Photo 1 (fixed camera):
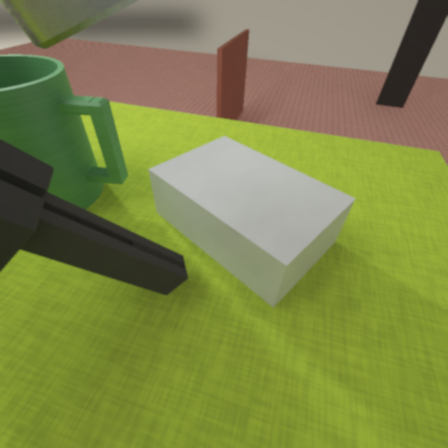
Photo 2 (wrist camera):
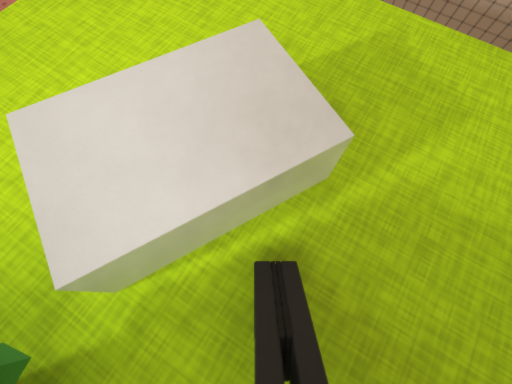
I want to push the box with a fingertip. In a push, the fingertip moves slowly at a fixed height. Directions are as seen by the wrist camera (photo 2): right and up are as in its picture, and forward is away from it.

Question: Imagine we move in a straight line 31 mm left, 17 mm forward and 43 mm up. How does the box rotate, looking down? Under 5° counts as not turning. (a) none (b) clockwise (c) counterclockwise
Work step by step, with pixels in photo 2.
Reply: The push goes from [274, 279] to [207, 179].
In photo 2, it goes mostly up.
The center of mass is at [190, 150]. Projected to the push's height, it's at [194, 161].
The push's line passes through the center of mass.
Pushing up, through the center of mass, slides it with almost no turn.
Answer: a
